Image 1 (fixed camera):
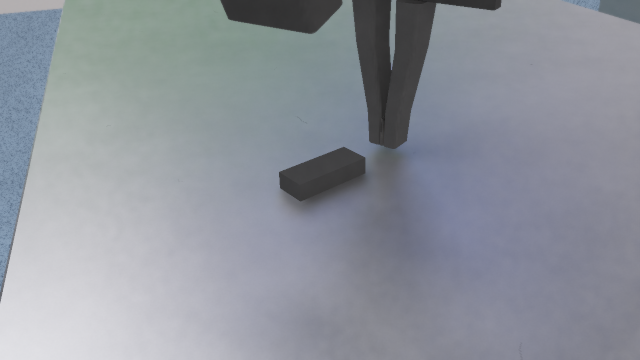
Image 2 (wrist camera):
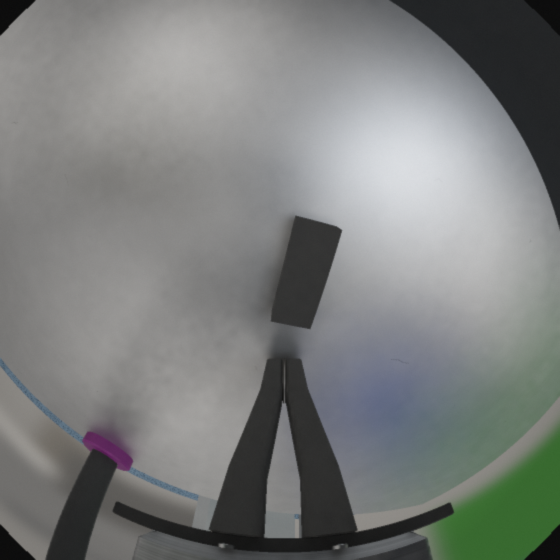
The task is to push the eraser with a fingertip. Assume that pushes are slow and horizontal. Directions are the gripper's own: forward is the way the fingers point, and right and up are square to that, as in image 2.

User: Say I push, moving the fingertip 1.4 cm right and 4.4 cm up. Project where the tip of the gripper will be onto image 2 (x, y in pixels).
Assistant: (311, 305)

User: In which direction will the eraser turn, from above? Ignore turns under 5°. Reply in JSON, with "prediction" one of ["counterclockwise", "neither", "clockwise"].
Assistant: {"prediction": "counterclockwise"}

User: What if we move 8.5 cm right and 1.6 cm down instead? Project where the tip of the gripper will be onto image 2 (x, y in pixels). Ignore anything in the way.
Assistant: (405, 377)

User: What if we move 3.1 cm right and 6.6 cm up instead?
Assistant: (350, 263)

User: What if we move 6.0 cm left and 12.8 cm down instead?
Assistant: (223, 454)
